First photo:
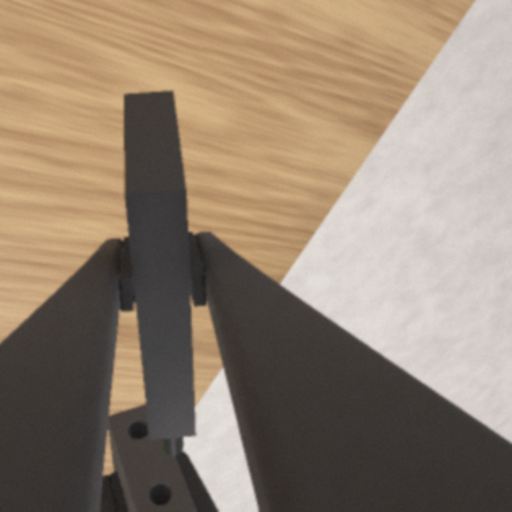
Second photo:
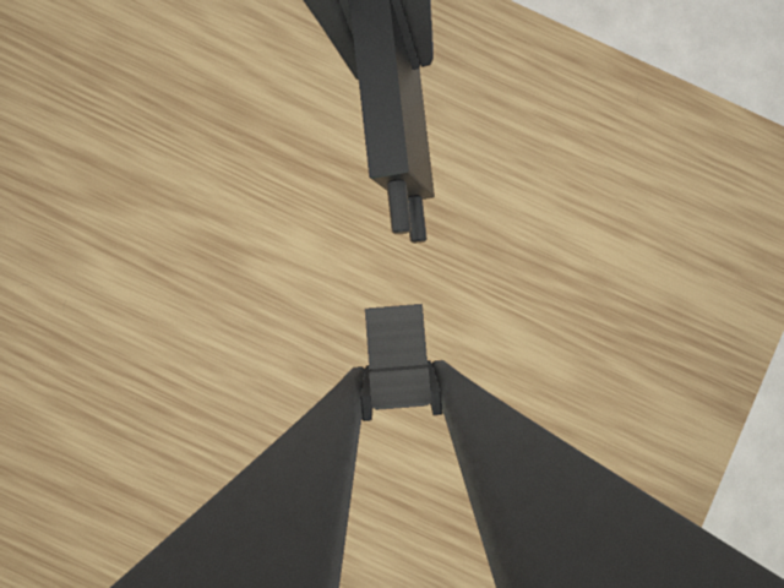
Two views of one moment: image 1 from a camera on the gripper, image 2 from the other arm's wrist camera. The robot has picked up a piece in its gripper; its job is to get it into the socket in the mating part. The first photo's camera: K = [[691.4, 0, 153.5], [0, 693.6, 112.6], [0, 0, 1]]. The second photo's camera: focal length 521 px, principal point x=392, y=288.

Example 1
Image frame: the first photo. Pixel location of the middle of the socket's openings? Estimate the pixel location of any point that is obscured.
x=148, y=459
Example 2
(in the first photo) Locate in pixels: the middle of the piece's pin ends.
x=170, y=409
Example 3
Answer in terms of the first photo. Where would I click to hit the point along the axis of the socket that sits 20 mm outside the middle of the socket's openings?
x=144, y=408
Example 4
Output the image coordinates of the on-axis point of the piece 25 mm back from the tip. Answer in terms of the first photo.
x=166, y=343
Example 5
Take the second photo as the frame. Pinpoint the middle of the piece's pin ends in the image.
x=410, y=238
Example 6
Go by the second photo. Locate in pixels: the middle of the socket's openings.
x=394, y=311
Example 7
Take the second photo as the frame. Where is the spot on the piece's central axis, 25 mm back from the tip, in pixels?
x=400, y=147
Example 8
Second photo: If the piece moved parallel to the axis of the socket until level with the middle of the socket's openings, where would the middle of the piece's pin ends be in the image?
x=417, y=309
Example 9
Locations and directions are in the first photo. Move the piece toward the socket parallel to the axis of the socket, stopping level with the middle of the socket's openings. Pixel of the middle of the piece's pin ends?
x=173, y=459
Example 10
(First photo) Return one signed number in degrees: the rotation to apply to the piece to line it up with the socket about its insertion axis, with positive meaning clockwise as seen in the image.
-16
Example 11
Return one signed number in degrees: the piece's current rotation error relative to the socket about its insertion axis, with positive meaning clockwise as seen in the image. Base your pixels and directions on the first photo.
16
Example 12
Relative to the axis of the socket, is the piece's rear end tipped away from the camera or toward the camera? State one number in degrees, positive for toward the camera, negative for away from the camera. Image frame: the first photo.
4
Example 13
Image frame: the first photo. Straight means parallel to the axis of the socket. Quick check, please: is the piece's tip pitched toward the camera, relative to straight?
No
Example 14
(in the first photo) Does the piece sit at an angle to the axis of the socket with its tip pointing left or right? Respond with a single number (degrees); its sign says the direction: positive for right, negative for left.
1
